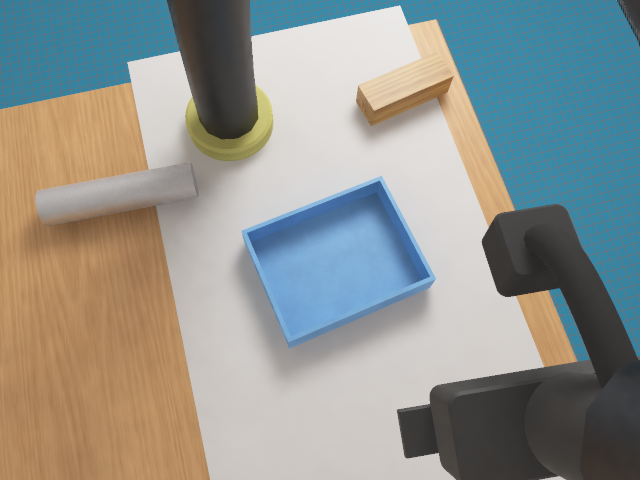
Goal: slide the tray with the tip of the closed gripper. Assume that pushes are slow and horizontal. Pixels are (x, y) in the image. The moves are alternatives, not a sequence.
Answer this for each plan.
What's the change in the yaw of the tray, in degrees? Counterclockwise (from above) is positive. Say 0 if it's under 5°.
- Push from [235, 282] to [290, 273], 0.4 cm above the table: 0
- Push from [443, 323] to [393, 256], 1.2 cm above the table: 21
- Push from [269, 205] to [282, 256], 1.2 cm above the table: 22
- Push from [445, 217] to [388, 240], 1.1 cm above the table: 0
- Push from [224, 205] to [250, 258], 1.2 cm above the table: 16
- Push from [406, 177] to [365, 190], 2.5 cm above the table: 11
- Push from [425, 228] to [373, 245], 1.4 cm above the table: 0
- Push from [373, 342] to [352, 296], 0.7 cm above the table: 0
